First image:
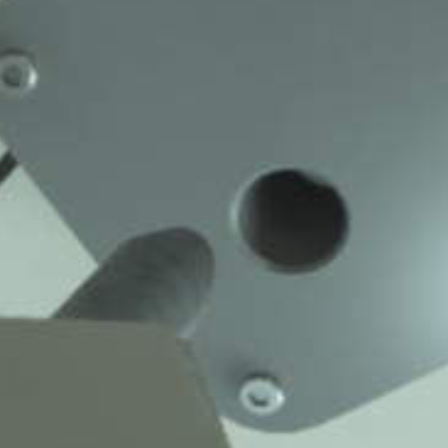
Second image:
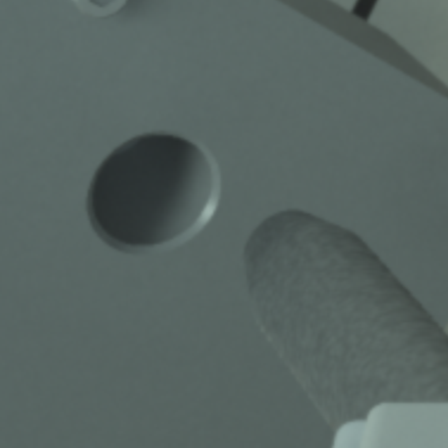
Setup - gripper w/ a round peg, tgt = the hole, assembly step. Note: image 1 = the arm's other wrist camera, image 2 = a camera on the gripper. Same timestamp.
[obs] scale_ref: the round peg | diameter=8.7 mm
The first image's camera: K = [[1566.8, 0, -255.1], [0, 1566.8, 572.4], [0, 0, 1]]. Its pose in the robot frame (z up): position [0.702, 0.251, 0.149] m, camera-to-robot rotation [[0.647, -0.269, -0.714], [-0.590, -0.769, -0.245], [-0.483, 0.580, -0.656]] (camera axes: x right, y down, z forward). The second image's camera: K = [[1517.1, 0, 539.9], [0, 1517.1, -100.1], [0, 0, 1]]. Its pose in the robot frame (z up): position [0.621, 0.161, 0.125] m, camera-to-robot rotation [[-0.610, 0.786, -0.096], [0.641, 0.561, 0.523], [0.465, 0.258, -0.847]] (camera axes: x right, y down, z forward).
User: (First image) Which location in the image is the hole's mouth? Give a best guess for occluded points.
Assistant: [288, 221]

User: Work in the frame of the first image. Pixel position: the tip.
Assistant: [179, 261]

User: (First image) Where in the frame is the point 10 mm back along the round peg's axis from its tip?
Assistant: [134, 311]

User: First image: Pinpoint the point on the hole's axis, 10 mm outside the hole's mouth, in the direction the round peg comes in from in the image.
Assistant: [257, 274]

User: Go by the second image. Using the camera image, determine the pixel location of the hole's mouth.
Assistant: [155, 193]

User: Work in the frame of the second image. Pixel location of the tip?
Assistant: [283, 248]

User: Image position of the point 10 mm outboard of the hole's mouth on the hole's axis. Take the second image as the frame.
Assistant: [191, 254]

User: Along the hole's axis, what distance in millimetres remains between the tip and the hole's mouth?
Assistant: 11.9 mm

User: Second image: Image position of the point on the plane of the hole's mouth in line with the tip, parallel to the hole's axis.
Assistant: [233, 177]

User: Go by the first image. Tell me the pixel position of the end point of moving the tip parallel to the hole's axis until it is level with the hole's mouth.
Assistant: [221, 199]

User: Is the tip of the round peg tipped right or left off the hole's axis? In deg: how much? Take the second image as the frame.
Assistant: Left, 4°

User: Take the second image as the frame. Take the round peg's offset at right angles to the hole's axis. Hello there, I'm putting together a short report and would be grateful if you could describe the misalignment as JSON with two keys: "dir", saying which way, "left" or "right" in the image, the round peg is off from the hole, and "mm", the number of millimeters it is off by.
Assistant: {"dir": "right", "mm": 5.9}

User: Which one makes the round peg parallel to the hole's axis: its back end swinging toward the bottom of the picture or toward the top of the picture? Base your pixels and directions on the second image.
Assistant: Up

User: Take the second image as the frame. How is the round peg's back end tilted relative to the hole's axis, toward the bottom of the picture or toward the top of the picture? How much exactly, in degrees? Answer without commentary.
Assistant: Down, 3°

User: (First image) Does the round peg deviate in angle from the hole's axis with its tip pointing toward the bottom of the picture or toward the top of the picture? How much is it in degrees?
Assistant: Down, 3°

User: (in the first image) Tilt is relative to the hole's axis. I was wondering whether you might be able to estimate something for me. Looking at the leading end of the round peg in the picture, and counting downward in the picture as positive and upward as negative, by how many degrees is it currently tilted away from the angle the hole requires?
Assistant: +3°
